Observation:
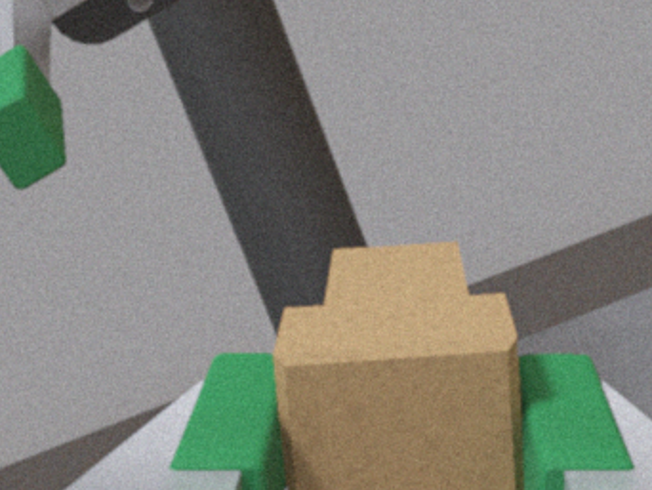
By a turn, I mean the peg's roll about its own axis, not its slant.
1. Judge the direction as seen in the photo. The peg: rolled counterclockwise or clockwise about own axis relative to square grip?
Counterclockwise
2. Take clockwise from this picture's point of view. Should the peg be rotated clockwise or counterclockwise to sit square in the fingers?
Clockwise
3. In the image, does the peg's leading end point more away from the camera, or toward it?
Away
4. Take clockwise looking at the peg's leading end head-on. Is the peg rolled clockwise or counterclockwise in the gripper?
Clockwise
